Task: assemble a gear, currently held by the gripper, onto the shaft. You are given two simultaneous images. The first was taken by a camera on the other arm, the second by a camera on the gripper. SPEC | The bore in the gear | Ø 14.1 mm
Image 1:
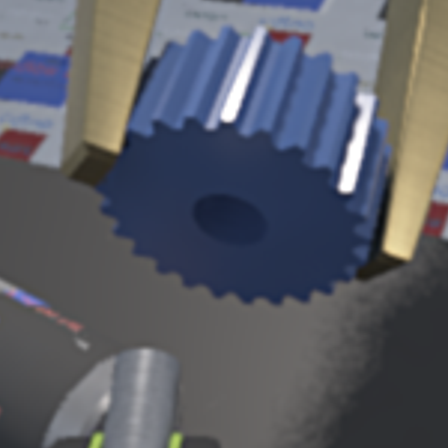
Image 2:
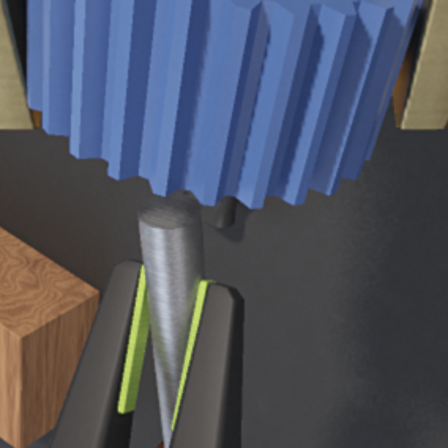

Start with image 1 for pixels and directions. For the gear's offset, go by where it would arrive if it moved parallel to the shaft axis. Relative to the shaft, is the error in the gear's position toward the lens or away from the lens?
Toward the lens
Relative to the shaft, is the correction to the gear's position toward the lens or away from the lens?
Away from the lens
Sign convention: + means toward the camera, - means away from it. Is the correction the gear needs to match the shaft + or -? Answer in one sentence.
The correction is -.
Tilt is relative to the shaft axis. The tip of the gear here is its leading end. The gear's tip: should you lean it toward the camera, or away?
away
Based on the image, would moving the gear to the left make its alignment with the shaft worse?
No
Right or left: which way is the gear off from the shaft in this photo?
It's off to the right.
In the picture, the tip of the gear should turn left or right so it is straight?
right
